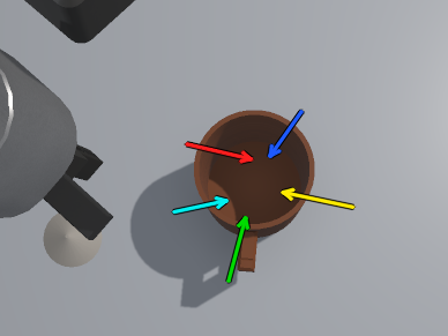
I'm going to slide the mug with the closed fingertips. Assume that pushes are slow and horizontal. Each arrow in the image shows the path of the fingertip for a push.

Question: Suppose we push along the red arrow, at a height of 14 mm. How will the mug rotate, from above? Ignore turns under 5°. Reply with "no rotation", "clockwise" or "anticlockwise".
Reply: clockwise
